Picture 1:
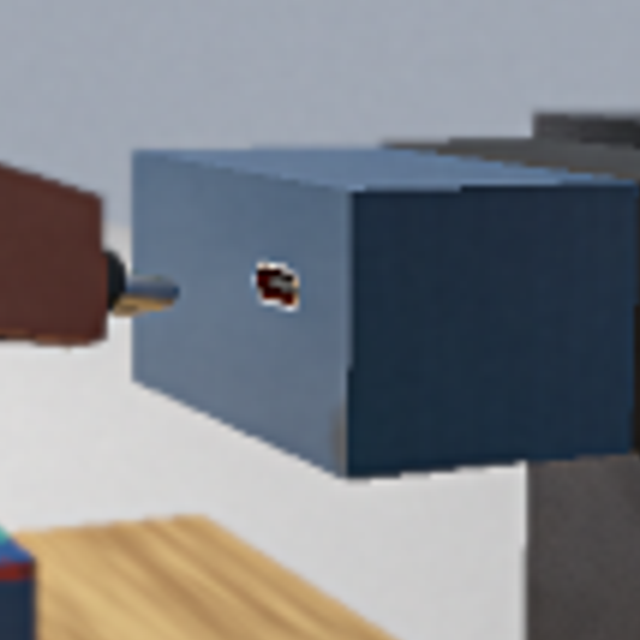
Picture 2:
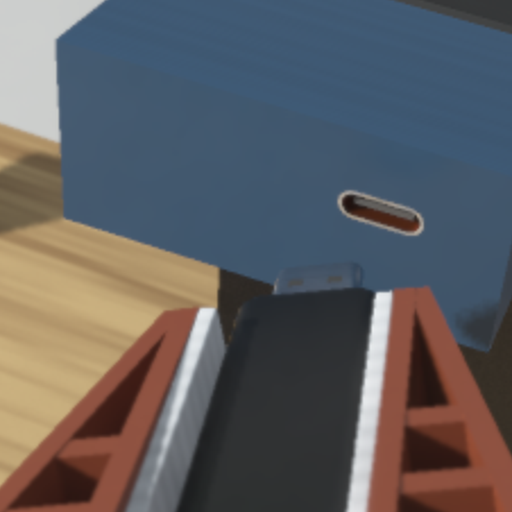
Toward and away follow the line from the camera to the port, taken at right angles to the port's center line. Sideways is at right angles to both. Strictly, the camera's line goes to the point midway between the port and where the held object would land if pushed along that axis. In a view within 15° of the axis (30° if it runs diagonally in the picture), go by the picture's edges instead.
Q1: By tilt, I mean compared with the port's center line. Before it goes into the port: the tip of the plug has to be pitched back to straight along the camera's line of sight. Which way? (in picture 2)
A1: Toward the lens

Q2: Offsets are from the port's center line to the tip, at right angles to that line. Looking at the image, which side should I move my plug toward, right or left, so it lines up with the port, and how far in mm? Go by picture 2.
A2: Right, 1.7 mm

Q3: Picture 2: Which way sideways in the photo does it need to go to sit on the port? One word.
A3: right

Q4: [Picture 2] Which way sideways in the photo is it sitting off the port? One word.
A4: left

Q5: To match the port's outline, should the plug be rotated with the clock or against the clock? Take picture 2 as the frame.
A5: with

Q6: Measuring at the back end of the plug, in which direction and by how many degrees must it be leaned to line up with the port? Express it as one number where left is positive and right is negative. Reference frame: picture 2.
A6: +11°

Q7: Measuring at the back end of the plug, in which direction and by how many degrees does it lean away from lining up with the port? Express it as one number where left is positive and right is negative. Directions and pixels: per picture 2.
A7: -11°

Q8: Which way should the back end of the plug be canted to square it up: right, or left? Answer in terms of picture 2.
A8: It should be canted left.

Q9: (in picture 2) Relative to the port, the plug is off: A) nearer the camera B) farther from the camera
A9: B

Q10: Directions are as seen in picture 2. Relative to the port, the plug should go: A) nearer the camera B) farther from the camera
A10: A
